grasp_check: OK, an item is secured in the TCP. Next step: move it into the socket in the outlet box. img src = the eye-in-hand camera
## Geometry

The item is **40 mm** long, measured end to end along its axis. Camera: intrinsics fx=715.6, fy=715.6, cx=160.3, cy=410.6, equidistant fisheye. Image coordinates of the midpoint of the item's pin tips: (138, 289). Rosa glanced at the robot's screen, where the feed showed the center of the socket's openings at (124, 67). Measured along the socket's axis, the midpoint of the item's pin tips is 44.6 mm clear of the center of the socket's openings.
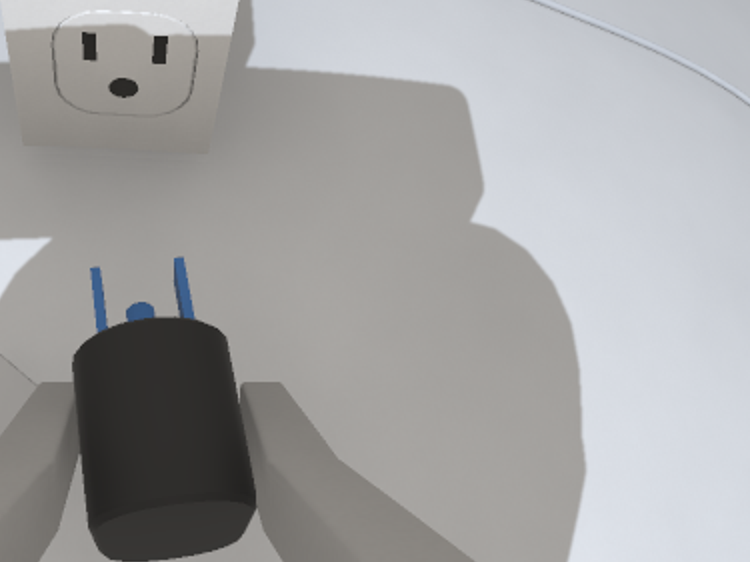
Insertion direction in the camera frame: [0.03, -0.96, 0.29]

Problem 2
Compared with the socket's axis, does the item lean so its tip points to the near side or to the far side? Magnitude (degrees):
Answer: 6° to the far side
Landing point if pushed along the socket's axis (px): (149, 85)

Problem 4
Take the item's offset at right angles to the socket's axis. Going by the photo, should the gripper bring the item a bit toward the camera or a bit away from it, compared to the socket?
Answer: A bit toward the camera, 4.6 mm.

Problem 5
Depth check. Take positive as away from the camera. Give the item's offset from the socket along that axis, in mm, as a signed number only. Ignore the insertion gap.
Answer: +4.6
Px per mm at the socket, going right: 5.4

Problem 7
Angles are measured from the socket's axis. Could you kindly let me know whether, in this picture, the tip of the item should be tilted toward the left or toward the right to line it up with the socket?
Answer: The tip should be tilted toward the right.

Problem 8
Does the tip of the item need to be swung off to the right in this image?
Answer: Yes.
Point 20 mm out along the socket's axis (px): (116, 149)
